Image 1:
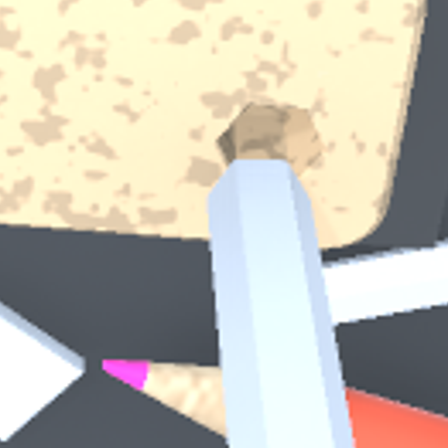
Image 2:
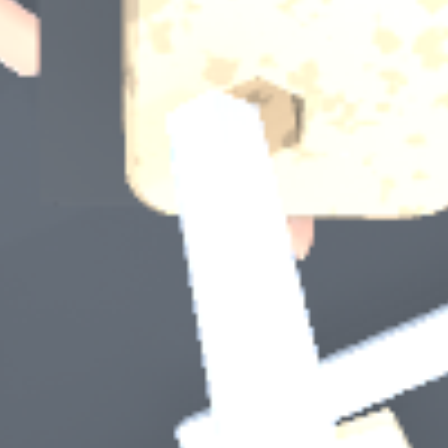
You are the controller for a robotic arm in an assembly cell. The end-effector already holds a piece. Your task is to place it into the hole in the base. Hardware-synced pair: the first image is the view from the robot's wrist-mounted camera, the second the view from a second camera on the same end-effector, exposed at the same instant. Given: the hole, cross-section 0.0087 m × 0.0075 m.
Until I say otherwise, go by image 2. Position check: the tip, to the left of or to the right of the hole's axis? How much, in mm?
left, 3.4 mm
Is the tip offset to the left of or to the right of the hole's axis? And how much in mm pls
left, 3.4 mm
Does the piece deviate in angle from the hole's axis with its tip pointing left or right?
left
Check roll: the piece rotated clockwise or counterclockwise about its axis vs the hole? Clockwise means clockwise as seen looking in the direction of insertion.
counterclockwise
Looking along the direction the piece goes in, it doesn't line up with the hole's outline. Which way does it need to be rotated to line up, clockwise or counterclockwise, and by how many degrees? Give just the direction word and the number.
clockwise 4
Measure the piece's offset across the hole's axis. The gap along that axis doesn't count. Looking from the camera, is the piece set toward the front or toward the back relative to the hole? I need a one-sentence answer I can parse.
It is set toward the front.
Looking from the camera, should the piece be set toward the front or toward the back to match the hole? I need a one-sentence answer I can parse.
It should be set toward the back.
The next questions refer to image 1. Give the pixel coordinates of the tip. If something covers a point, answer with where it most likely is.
(257,194)
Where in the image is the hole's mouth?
(271,147)
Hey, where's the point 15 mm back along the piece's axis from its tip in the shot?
(273,310)
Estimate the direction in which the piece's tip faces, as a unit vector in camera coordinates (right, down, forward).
[0.02, -0.39, 0.92]
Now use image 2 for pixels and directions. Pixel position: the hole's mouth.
(254,123)
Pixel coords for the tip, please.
(212,127)
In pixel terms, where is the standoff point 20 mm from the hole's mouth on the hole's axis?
(278,292)
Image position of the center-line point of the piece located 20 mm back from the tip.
(247,299)
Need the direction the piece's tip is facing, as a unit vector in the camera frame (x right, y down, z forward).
[-0.04, -0.45, 0.89]
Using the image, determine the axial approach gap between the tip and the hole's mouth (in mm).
1.6 mm
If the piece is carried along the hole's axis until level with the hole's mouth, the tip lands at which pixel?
(211,115)
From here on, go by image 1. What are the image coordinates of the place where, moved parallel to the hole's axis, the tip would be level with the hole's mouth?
(256,182)
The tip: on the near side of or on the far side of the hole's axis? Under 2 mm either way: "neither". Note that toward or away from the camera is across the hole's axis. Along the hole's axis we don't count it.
far side
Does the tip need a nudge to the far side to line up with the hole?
no
